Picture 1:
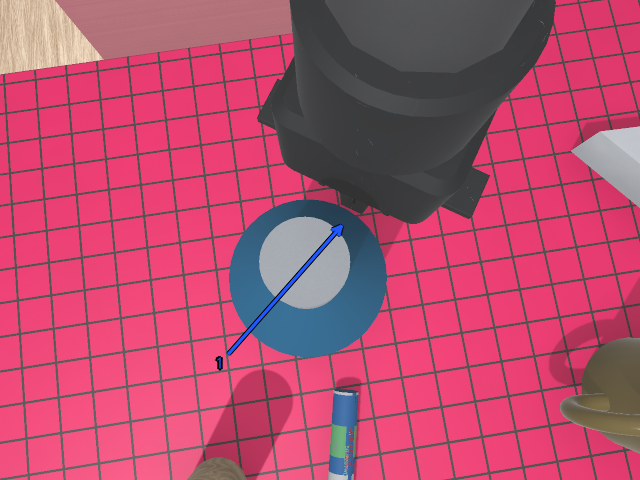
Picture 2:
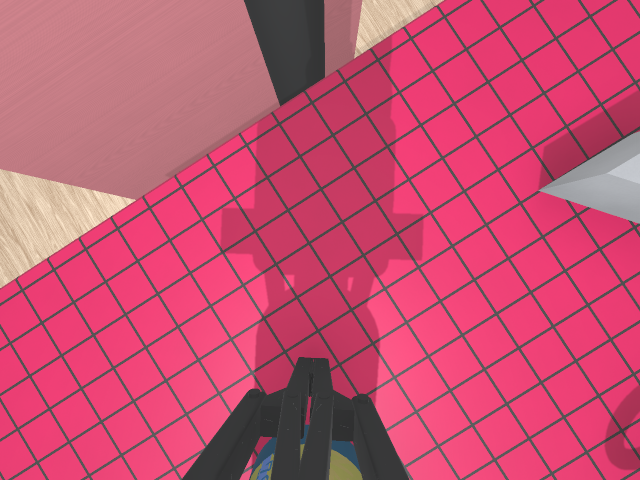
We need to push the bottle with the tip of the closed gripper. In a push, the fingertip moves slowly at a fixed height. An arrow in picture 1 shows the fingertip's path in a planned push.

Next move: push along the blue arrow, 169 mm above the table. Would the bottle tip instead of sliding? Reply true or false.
true
